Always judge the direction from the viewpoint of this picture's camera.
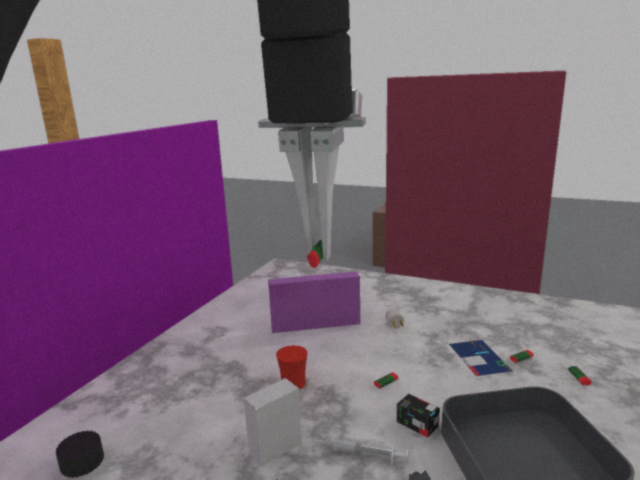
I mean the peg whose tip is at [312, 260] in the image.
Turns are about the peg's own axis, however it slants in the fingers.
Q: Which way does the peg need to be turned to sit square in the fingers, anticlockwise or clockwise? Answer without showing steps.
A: Clockwise

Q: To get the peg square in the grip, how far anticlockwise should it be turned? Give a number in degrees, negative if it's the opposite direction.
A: -18
